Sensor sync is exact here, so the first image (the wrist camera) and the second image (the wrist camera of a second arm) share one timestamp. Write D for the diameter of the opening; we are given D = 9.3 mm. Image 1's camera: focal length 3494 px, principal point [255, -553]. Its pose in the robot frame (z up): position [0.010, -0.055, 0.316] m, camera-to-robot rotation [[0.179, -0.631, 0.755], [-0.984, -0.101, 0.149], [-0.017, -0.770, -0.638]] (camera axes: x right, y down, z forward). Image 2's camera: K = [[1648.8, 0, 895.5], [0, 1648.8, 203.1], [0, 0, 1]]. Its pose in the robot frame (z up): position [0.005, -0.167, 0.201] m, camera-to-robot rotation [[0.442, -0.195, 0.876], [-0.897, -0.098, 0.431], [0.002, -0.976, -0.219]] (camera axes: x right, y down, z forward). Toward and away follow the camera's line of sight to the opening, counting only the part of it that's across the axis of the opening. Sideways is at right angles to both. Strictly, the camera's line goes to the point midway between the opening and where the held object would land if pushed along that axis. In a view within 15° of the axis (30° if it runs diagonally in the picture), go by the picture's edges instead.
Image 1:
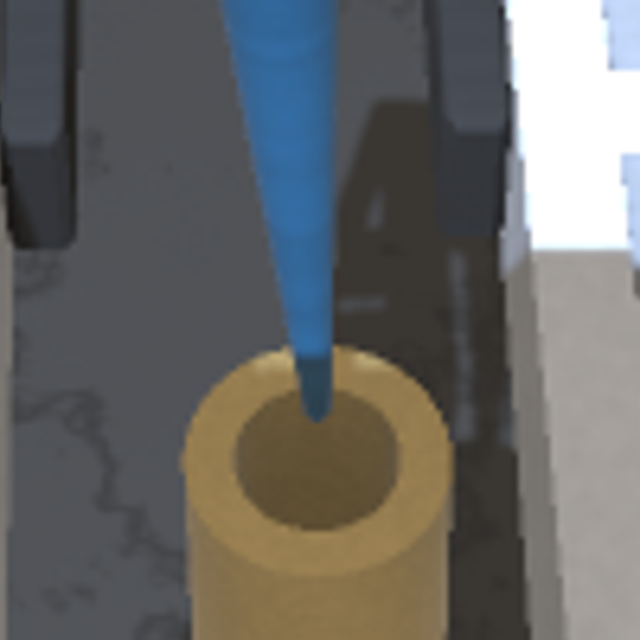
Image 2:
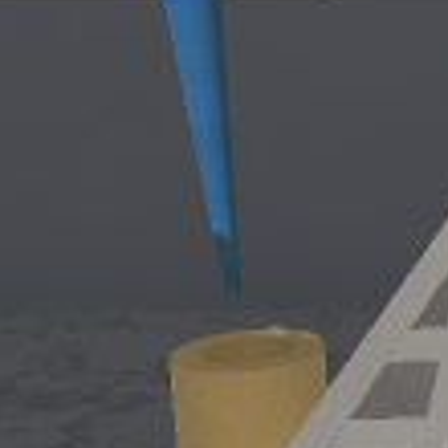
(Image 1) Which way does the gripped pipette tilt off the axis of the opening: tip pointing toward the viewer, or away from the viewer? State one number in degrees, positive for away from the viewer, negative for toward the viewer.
1

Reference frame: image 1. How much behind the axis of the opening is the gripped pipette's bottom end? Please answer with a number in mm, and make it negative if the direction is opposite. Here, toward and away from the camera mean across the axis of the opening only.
-1

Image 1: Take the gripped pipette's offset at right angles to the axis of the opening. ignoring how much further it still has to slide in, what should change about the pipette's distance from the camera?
make it farther
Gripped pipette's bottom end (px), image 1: [317, 409]
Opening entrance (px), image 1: [317, 457]
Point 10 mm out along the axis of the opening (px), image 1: [316, 348]
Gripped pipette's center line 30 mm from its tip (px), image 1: [284, 46]
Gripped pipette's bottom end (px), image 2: [234, 293]
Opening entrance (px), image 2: [247, 349]
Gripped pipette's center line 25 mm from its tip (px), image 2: [200, 47]
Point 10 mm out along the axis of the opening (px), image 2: [239, 255]
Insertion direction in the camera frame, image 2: [0.00, 0.98, 0.22]
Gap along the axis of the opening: 6 mm
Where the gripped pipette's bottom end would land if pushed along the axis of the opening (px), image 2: [239, 353]
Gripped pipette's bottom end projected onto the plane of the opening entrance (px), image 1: [318, 478]
